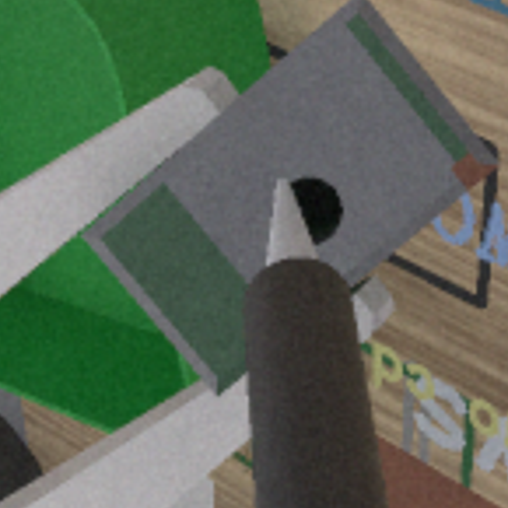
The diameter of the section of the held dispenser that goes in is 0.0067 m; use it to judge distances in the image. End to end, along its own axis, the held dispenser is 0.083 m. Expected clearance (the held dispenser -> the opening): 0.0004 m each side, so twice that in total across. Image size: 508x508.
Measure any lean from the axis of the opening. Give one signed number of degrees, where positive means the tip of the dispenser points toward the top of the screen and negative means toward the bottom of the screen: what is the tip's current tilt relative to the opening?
20
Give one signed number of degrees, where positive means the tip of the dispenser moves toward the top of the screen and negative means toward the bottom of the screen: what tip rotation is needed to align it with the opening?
-20
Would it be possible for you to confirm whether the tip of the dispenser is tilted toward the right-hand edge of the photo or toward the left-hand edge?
It is tilted toward the left-hand edge.
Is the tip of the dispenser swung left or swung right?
It's swung left.
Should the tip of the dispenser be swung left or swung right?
It should be swung right.
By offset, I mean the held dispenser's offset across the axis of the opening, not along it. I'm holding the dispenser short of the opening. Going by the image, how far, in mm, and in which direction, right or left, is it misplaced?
2.6 mm, left
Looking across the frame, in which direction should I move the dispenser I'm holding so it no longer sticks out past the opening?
To the right.
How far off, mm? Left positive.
2.6 mm
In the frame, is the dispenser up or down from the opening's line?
It's up from the line in the frame.
